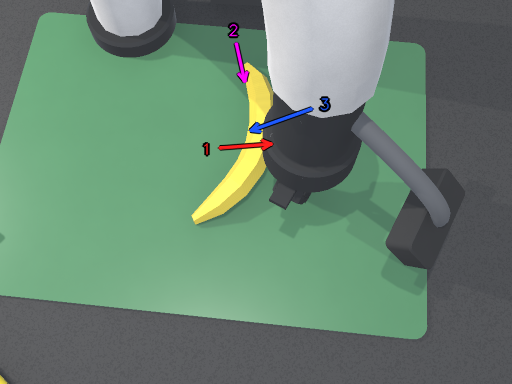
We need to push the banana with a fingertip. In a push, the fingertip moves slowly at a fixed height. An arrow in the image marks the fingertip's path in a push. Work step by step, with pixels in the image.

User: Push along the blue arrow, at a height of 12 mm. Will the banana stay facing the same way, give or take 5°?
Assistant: Center of mass: (250, 142)
Path: (311, 108) to (251, 130)
Looking along the push, its line passes 11 mm right of the center of mass.
Pushing on the right turns it counterclockwise.
Answer: No
